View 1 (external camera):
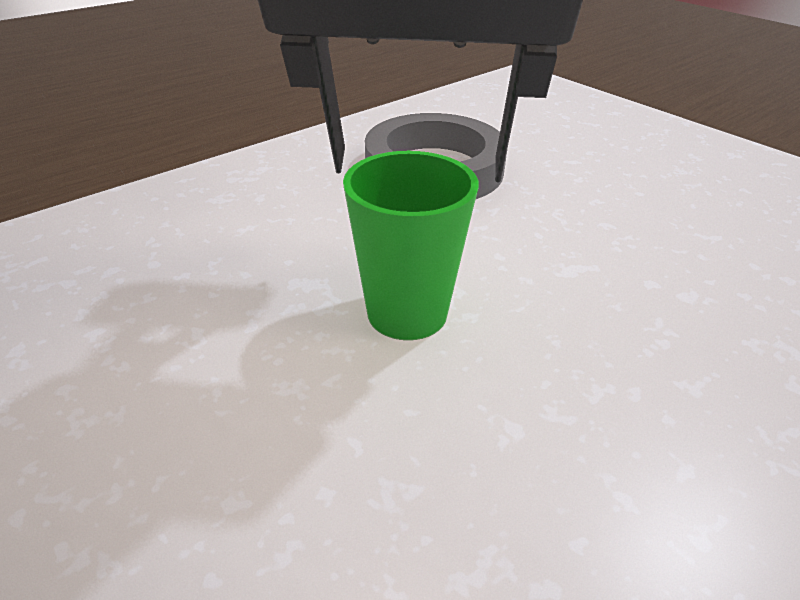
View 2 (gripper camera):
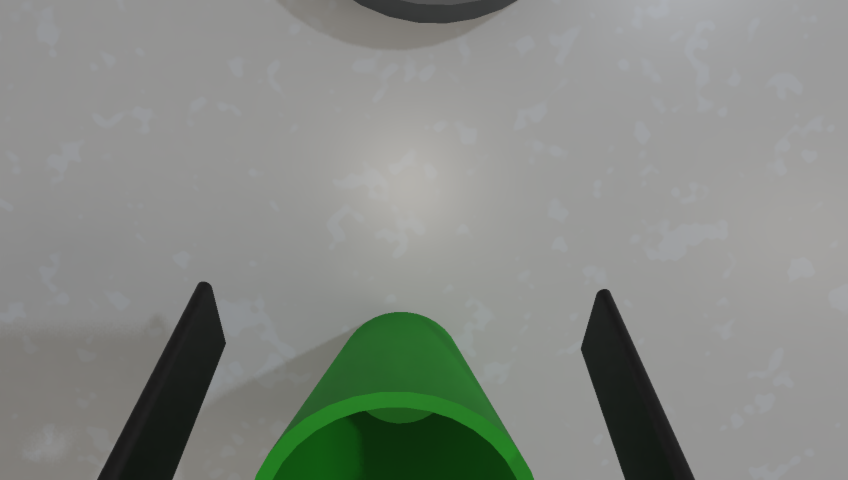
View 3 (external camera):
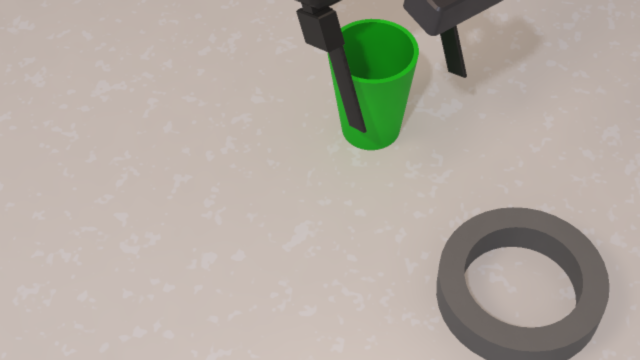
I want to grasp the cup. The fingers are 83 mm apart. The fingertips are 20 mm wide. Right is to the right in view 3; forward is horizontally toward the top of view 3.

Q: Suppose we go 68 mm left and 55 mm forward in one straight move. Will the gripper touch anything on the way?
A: Yes.
